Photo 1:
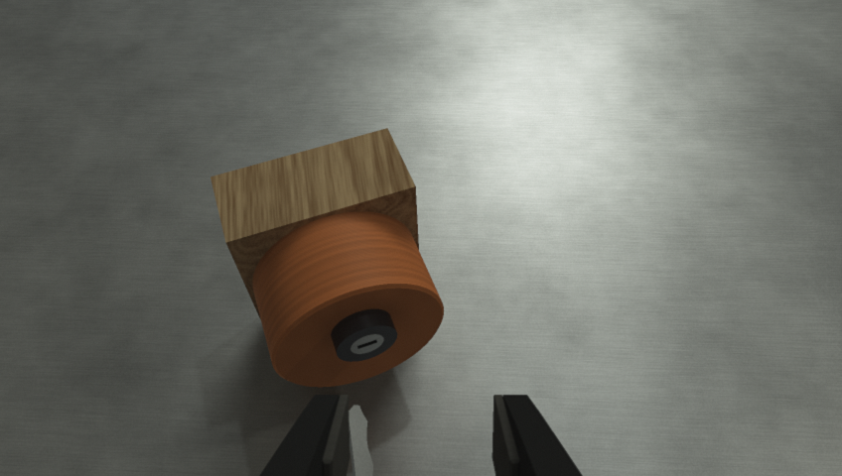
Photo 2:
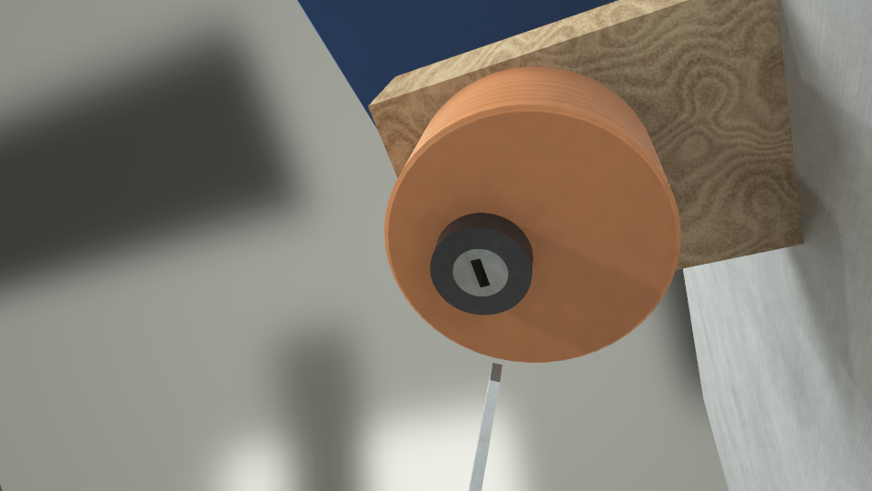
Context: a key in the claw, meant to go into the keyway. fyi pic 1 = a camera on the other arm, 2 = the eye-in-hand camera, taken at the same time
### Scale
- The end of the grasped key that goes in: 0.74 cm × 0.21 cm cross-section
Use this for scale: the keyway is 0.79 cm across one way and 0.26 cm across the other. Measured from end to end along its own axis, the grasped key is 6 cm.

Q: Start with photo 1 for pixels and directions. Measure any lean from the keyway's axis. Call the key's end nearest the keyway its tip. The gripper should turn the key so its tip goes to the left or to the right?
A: So the tip goes to the left.

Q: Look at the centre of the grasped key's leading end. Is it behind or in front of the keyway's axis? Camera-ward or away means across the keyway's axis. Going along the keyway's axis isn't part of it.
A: Behind

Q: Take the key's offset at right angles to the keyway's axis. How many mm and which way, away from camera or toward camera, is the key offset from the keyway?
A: 1.9 mm away from the camera.

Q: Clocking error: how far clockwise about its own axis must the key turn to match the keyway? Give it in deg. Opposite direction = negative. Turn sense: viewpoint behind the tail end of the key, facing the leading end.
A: -27.1

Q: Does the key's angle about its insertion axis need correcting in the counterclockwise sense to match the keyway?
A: Yes.

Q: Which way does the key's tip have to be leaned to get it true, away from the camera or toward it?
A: Toward

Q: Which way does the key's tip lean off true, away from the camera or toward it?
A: Away

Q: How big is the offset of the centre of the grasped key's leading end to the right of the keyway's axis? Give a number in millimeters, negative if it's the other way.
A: -11.6

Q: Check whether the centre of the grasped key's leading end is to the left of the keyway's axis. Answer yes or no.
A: Yes

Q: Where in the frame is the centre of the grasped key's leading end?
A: (355, 406)

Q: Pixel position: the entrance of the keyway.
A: (367, 344)

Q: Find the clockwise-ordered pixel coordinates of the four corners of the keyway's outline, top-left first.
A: (357, 345), (376, 339), (377, 342), (357, 349)

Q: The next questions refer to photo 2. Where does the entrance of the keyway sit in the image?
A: (480, 273)

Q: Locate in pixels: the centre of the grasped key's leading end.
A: (496, 366)

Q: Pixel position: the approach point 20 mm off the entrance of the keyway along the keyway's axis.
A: (470, 322)

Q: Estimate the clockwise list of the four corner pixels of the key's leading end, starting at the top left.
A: (492, 362), (502, 364), (500, 371), (491, 368)

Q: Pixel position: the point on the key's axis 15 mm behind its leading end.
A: (486, 426)

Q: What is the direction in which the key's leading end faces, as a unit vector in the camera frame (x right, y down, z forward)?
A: [0.21, -0.63, 0.74]

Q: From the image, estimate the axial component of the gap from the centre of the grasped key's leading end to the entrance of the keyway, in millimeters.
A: 21.7

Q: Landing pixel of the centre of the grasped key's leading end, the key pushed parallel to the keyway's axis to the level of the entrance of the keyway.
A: (503, 309)

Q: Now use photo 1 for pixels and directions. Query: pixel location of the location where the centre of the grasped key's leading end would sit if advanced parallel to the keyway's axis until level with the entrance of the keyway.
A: (339, 356)

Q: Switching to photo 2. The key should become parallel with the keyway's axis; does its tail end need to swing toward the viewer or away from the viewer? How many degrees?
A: 11.3° toward
